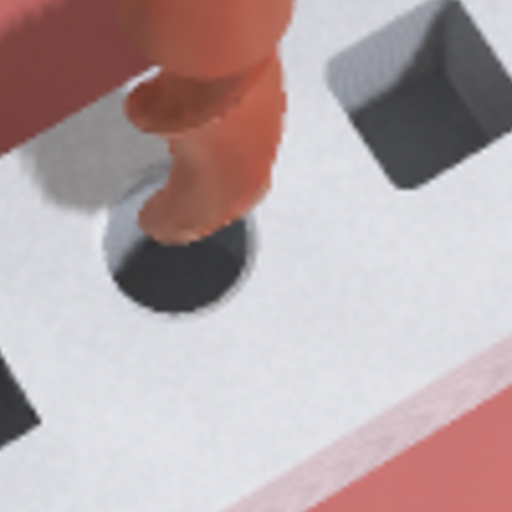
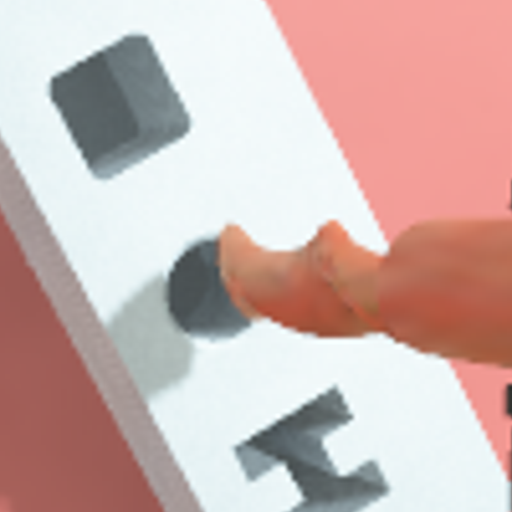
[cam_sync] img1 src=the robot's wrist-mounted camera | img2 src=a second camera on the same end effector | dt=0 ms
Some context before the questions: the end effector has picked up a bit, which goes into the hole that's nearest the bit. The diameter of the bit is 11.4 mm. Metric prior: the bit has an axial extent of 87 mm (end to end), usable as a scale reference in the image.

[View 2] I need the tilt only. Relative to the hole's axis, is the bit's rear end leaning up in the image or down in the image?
Up

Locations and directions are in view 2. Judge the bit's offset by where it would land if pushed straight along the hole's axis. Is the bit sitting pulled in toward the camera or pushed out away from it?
Pulled in toward the camera, 1.0 mm.

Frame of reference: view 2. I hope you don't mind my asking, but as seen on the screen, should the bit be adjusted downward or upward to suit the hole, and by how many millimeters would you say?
Downward, 2.6 mm

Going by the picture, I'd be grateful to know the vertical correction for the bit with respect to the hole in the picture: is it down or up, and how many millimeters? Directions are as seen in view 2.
Down, 2.6 mm
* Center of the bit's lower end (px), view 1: [204, 199]
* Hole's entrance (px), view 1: [175, 240]
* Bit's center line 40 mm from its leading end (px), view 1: [204, 37]
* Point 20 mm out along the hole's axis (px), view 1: [163, 173]
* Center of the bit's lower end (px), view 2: [243, 272]
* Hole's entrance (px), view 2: [218, 291]
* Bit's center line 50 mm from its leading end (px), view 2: [447, 287]
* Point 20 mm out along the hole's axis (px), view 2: [279, 304]
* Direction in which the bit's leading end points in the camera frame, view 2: [-0.22, 0.00, 0.98]
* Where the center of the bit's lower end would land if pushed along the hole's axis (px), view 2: [214, 267]
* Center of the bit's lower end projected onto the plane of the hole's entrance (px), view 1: [209, 232]

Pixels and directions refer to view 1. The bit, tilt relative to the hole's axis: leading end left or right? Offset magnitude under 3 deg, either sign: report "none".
none

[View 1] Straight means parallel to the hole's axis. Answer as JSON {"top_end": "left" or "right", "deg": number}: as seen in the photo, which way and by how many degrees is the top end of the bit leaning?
{"top_end": "right", "deg": 2}

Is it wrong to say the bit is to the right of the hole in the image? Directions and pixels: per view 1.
No

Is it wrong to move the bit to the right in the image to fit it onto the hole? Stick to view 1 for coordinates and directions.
Yes
